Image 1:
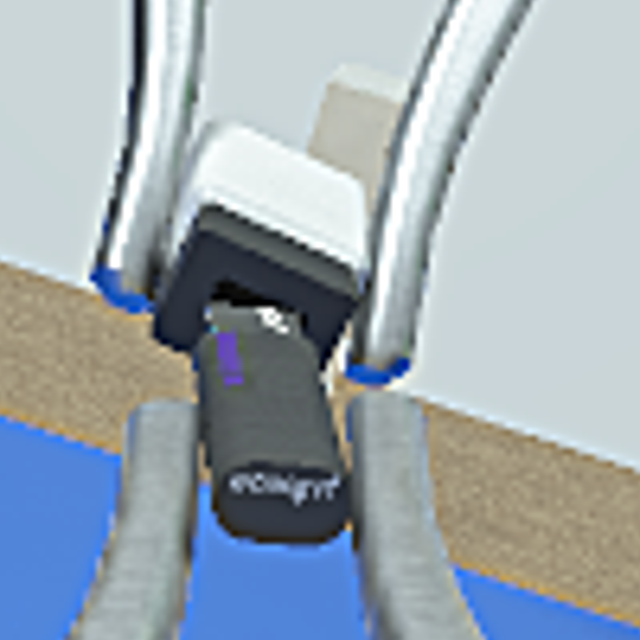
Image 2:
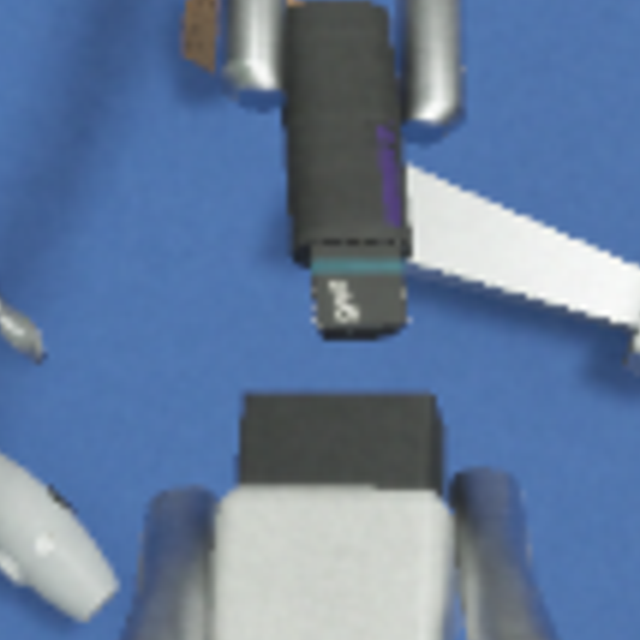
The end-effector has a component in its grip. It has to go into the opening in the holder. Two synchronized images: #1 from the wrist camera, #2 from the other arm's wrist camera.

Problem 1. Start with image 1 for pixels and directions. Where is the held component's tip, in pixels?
(248, 326)
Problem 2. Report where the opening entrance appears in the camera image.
(253, 319)
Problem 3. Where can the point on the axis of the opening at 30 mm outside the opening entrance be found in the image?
(244, 439)
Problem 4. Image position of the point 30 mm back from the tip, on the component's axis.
(277, 474)
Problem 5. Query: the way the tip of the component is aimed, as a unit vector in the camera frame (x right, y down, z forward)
[-0.12, -0.24, 0.96]
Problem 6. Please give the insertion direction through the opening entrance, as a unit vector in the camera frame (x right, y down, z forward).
[-0.01, -0.17, 0.98]
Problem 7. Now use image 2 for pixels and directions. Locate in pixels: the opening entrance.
(346, 414)
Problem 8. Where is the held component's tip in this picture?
(359, 332)
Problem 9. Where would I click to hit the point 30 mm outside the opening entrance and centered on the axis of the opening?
(360, 133)
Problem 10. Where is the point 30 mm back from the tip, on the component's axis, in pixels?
(336, 62)
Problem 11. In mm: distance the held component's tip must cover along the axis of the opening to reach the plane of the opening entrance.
7.7 mm
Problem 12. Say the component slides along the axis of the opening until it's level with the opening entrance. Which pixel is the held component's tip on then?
(355, 408)
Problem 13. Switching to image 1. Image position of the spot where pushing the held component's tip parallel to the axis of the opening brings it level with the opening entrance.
(251, 299)
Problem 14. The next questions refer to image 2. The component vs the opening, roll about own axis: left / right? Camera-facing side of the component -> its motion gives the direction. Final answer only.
right
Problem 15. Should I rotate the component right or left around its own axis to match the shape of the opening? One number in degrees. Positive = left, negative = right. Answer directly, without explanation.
16
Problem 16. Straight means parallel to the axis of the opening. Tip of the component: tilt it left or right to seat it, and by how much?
Left by 7°
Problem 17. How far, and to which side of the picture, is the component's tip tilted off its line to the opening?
7° to the right
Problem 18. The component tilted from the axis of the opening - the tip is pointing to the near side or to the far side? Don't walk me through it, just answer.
near side
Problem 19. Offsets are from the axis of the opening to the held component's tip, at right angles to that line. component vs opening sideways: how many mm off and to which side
0.9 mm, right
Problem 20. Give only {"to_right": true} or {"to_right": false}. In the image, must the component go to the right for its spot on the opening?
{"to_right": false}
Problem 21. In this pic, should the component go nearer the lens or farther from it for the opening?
Farther
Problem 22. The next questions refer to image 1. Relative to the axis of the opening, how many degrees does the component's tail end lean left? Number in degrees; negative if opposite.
-7
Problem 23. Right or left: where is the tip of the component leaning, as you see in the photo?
left
